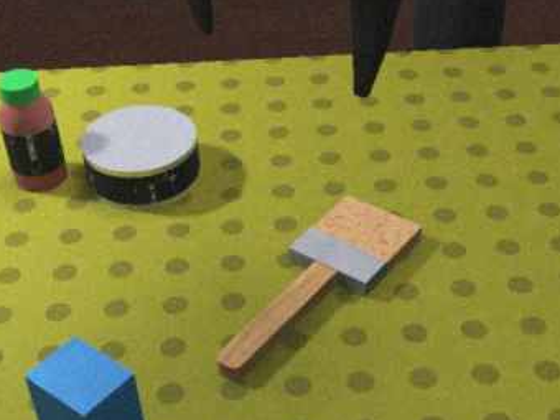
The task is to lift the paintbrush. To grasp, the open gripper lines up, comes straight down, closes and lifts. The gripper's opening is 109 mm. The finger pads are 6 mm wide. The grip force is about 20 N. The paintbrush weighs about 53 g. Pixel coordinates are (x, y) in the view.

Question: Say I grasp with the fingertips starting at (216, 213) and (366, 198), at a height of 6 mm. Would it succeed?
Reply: No
